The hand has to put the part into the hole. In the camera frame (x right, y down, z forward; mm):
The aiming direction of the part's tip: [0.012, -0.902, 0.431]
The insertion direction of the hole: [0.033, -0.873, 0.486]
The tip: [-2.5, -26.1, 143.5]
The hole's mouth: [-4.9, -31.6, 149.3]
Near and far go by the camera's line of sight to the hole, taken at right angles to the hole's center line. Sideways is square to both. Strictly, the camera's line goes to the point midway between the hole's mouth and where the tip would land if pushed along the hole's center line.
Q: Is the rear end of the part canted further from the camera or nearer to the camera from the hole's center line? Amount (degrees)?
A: 3.5 degrees further

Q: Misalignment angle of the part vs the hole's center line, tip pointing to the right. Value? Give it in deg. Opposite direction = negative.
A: -1.4

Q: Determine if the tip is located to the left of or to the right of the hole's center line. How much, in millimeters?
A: 2.4 mm right

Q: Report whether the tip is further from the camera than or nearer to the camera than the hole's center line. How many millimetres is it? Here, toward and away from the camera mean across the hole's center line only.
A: 2.5 mm nearer
